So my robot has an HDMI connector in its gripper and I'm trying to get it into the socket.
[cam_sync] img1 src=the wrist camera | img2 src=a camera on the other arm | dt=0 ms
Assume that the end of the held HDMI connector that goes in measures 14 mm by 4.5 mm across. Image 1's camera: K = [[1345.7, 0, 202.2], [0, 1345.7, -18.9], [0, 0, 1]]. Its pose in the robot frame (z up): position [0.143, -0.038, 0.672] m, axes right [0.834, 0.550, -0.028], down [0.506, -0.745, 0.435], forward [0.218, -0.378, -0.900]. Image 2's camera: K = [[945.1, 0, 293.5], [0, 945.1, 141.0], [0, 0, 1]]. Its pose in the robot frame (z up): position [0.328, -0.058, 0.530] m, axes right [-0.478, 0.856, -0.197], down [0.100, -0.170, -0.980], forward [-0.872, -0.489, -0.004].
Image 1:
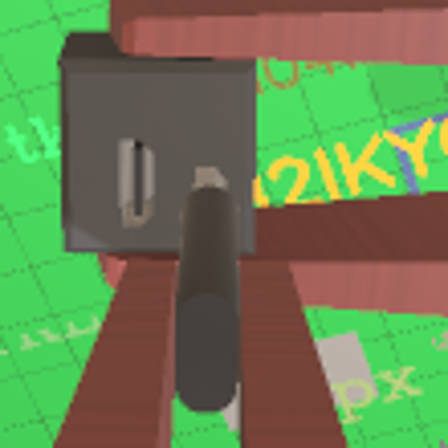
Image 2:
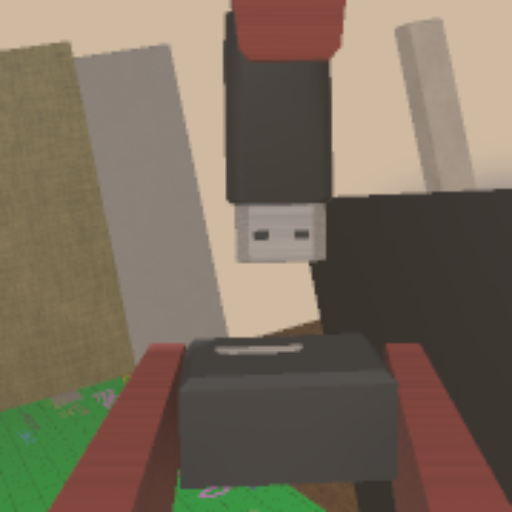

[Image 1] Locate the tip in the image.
x=210, y=211

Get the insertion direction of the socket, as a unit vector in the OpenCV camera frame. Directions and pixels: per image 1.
[0.02, -0.27, 0.96]

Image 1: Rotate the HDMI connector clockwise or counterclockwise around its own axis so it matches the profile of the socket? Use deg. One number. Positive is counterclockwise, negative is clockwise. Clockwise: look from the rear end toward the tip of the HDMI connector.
1

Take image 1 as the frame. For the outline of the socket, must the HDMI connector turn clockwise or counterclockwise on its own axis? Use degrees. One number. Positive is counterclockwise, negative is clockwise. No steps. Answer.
1

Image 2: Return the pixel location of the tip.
x=281, y=260

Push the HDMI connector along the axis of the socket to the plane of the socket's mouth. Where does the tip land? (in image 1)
x=211, y=166

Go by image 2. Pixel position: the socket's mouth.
x=259, y=349

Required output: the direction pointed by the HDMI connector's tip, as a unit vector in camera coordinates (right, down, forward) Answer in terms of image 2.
[0.02, 1.00, 0.00]

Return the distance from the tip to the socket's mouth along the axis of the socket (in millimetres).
16.2 mm

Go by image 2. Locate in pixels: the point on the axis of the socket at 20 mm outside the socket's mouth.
x=257, y=230

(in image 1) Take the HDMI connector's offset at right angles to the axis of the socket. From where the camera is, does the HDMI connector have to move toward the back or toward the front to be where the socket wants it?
back

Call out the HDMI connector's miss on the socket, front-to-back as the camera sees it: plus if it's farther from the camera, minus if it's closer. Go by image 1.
-4.2 mm

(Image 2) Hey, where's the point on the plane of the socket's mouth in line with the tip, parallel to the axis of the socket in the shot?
x=283, y=365

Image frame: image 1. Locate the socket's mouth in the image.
x=137, y=184

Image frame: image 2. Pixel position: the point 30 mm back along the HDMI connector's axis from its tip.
x=277, y=67

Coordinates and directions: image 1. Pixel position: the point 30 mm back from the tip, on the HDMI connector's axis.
x=207, y=317

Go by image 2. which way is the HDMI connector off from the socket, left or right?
right

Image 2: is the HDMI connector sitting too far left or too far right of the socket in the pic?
too far right

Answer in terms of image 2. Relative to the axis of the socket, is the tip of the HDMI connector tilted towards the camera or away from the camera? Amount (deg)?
0°
